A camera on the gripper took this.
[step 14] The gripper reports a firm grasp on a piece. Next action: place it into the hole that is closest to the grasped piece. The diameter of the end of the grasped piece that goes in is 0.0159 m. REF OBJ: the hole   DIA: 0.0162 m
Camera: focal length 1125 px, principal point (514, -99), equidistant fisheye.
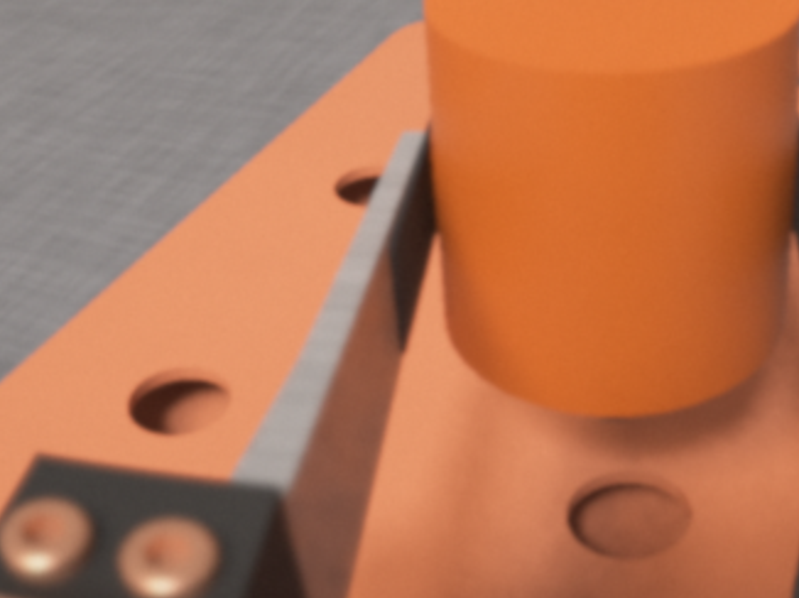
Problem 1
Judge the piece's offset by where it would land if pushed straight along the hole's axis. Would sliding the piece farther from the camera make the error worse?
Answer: Yes

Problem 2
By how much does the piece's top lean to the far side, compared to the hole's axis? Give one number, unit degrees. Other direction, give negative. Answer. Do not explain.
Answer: 0

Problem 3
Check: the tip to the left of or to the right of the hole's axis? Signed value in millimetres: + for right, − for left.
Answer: -2.1

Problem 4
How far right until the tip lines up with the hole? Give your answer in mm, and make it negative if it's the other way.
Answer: 2.1

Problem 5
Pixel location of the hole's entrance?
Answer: (628, 513)

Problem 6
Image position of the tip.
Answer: (614, 381)

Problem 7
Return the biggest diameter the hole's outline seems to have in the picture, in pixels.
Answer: 126

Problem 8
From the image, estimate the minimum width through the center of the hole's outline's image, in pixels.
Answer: 88

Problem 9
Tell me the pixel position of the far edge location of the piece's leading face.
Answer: (615, 343)

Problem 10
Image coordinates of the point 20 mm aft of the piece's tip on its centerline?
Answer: (615, 249)

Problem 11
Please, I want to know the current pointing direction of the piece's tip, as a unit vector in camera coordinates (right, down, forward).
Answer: [0.04, 0.96, 0.28]

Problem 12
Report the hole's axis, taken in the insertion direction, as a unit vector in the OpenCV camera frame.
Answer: [0.04, 0.96, 0.28]

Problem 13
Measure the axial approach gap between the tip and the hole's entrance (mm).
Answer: 18.9

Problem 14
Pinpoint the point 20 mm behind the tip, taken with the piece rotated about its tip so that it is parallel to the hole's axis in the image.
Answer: (615, 249)

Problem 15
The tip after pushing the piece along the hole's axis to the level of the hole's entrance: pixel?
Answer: (613, 485)

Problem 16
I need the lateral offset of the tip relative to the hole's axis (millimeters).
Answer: 5.6
